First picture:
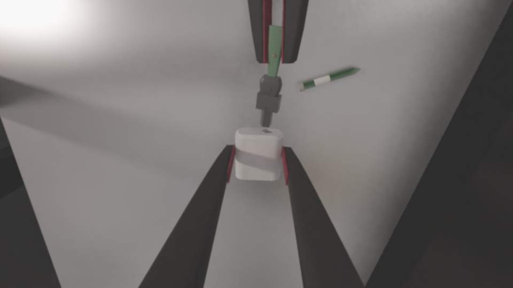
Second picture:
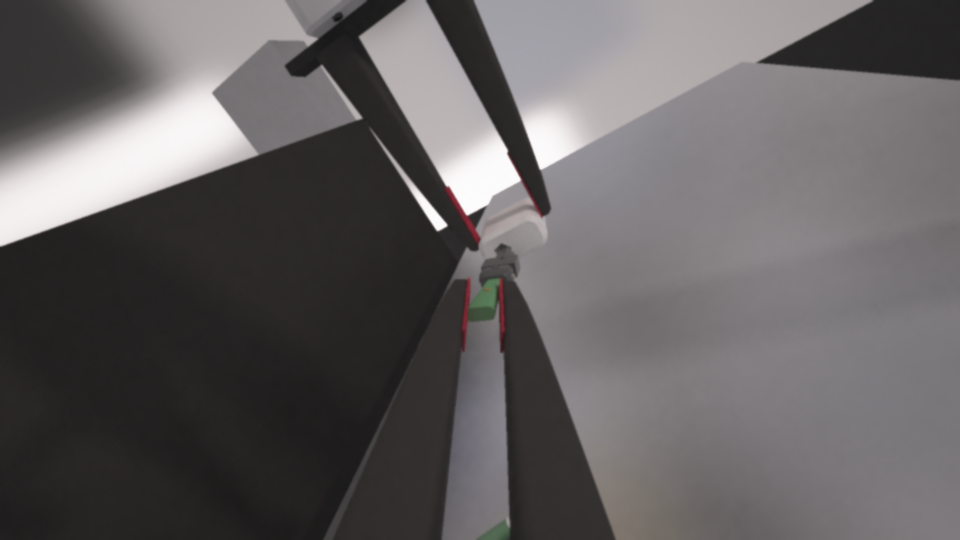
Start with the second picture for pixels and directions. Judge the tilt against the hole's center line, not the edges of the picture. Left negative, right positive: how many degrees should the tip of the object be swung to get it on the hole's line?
-7°
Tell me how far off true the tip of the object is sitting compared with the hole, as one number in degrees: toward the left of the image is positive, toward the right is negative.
-7°
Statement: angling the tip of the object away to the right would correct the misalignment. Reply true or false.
false
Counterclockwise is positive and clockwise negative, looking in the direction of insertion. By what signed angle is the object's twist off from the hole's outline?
-18°
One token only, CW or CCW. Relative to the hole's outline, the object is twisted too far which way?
CW
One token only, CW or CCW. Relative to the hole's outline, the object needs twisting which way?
CCW
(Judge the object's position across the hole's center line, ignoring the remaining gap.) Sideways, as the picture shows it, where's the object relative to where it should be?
Too far right
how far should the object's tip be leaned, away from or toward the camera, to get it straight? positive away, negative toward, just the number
-2°
